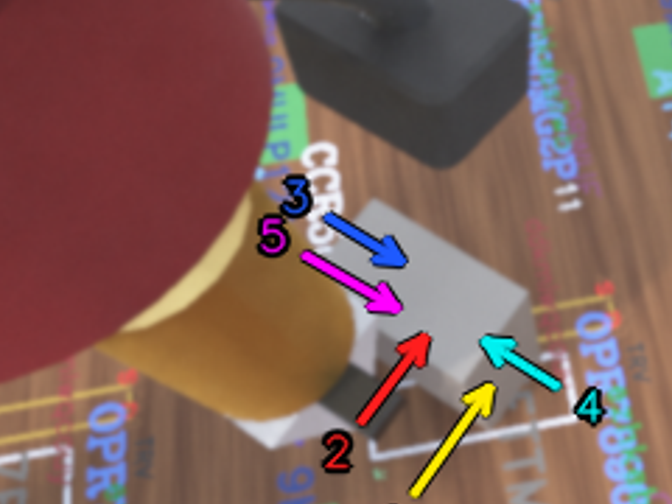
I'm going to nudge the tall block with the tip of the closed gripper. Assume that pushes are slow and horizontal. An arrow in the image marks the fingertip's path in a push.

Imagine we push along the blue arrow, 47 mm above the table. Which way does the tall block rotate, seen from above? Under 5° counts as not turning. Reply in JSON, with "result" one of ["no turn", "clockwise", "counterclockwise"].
{"result": "clockwise"}
